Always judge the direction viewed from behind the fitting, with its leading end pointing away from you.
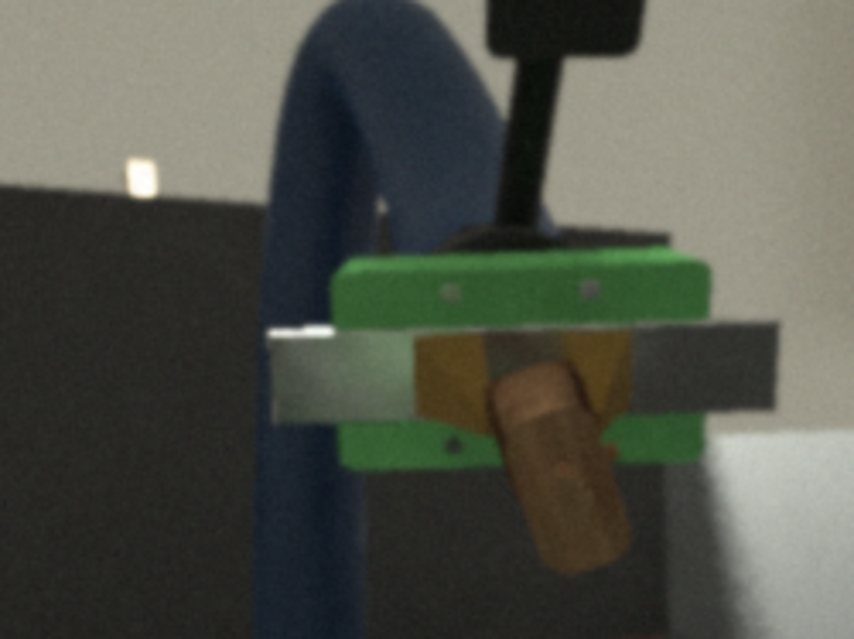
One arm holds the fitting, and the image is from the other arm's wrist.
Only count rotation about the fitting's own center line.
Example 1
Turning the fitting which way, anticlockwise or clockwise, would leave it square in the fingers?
Anticlockwise
